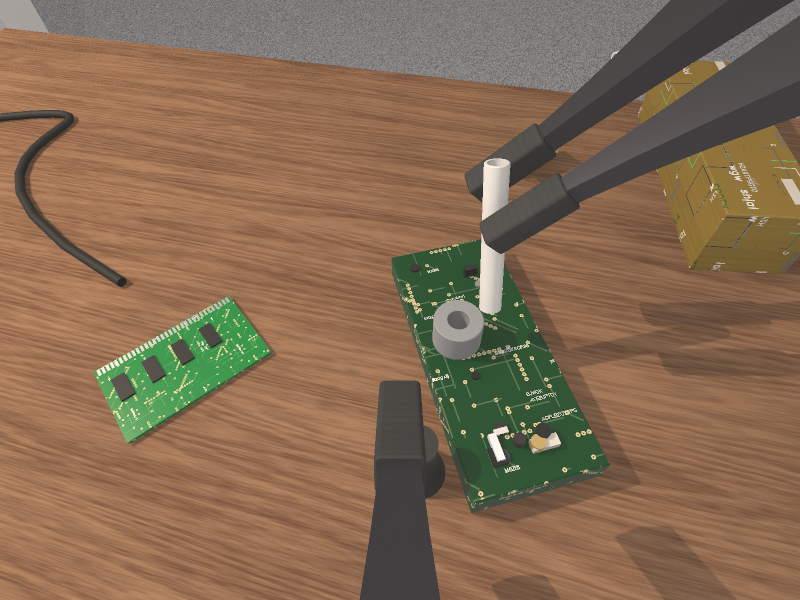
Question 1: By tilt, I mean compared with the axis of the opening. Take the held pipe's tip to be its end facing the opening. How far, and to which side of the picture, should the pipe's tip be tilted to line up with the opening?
7° to the left

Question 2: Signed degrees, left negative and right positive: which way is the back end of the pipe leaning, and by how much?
-7°

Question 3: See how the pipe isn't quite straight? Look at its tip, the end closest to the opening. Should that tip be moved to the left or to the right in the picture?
Left

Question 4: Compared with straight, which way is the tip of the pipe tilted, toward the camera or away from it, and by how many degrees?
Toward the camera, 17°

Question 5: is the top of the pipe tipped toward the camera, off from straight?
no

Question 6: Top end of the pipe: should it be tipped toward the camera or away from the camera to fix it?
toward

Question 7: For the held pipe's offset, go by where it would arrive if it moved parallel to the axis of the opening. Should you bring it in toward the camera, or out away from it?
In toward the camera

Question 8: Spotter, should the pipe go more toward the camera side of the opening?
Yes

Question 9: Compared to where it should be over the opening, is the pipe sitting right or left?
right
